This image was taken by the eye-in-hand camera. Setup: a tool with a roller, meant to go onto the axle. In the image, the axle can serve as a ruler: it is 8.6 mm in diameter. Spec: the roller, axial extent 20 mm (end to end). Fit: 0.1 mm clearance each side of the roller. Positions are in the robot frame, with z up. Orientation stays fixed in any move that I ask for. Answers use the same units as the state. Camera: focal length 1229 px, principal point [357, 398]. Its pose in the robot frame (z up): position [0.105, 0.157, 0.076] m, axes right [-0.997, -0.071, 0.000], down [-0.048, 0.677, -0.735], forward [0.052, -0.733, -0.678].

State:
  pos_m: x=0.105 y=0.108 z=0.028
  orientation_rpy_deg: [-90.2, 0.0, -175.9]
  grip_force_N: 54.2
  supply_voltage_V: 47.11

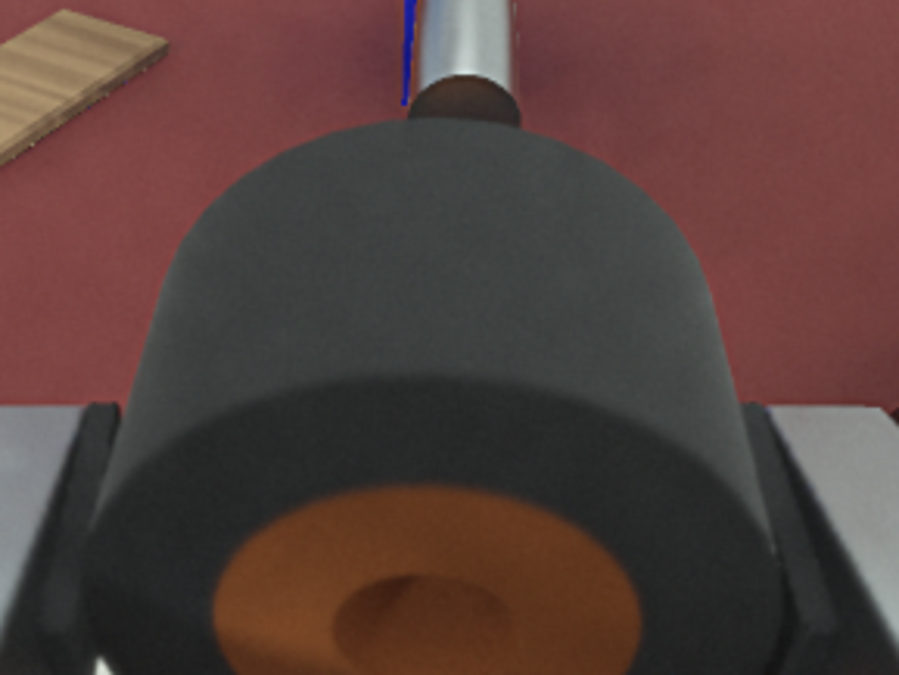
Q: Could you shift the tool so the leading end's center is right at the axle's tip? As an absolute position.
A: x=0.103 y=0.082 z=0.028
